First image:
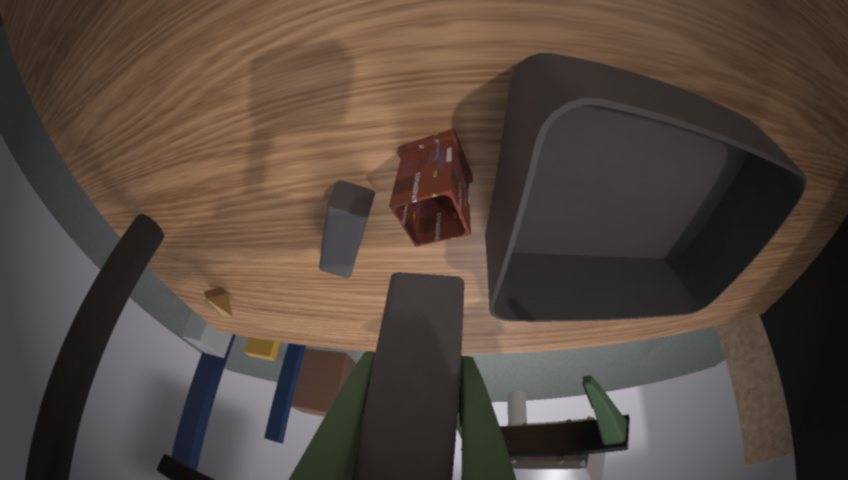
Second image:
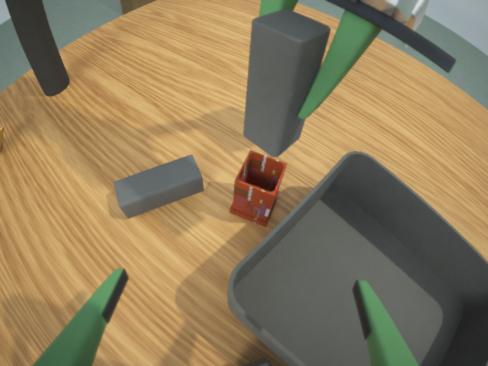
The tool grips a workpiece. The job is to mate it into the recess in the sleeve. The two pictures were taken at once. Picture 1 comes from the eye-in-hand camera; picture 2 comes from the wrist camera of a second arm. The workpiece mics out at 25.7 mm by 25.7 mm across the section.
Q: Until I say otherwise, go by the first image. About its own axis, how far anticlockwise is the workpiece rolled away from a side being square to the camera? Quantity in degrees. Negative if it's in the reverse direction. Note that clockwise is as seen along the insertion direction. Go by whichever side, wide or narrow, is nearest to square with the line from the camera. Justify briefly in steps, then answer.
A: Across its leading end, its midline runs from (395, 290) to (460, 295)
Square to the camera, that would run from (395, 289) to (460, 297)
So it's rolled about 4° anticlockwise
=> 4
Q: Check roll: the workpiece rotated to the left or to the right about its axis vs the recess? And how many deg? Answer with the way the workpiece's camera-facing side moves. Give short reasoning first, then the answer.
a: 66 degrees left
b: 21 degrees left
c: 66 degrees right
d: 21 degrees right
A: Across its leading end, its midline runs from (395, 290) to (460, 295)
Matched to the recess, that would run from (398, 297) to (459, 289)
So it's rolled about 21° to the right
=> d
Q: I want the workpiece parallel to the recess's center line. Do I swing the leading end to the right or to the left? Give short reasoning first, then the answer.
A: Leading end at (427, 293)
50 mm back along its center line: (411, 430)
If it were straight, that would be at (415, 430)
The difference has a component of 4.4 px to the left
At about 3.35 px/mm, that's 4.4 / 3.35 = 1.3 mm
Its tail end leans asin(1.3 / 50) = 1° that way, so its leading end points to the right
=> left
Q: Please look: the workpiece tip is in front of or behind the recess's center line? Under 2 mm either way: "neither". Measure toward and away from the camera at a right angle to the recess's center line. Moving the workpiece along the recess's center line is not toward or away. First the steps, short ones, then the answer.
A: The first image: leading end at (427, 293), recess at (431, 221)
The second image: leading end at (271, 135), recess at (261, 171)
Let g be the gap along the axis, d the offset away from the first image's camera, and s the offset to the right in the first image
s ≈ 1.2 mm
In the first image it looks 26.6 mm out along the axis: 0.71 g + 0.71 d = 26.6
In the second image it looks 21.7 mm out along the axis: 0.57 g - 0.67 d - 0.48 s = 21.7
Solving: g = 38.2 mm, d = -0.7 mm
=> neither
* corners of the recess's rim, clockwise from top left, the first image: (392, 208), (449, 193), (467, 234), (416, 245)
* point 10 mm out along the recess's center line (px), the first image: (429, 237)
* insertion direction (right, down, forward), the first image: [0.08, -0.74, 0.66]
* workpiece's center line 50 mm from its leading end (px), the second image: (285, 61)
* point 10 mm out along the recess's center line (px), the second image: (263, 163)
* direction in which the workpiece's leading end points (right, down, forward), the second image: [-0.05, 0.55, 0.83]
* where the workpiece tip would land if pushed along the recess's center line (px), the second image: (263, 171)
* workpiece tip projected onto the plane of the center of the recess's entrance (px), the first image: (433, 220)
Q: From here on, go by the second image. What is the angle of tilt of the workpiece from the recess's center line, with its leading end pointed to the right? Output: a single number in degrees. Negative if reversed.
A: 1
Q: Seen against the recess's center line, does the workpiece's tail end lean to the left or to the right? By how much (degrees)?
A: left, 1 degree
